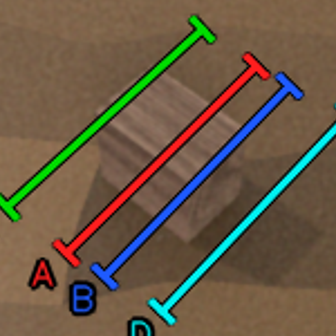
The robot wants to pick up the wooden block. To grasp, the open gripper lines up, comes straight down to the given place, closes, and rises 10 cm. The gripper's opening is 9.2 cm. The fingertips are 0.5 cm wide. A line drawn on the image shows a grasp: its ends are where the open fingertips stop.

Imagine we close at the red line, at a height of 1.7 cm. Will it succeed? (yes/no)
yes
